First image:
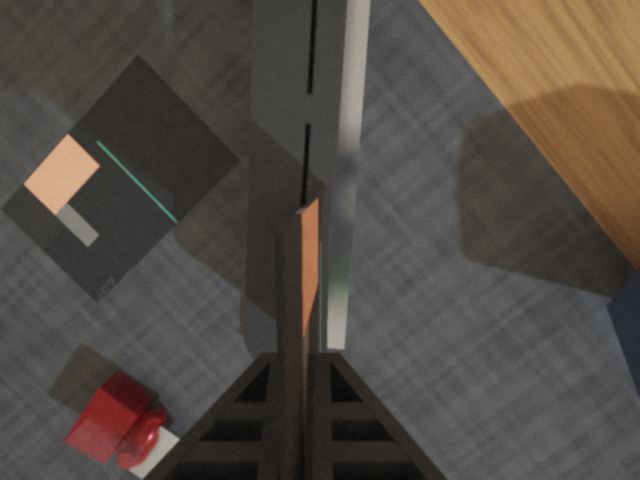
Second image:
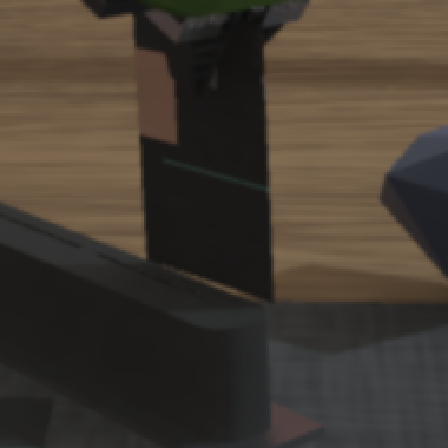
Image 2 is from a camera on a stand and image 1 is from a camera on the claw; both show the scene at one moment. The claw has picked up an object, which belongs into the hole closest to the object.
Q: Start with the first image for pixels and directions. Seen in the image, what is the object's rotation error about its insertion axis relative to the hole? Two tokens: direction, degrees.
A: anticlockwise 3

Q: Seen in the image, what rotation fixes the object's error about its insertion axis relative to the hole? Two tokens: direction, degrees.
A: clockwise 3

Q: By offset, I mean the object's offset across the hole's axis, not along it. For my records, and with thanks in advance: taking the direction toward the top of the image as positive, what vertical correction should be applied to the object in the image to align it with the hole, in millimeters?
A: +18.0 mm

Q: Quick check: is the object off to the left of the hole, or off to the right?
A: It's off to the right.
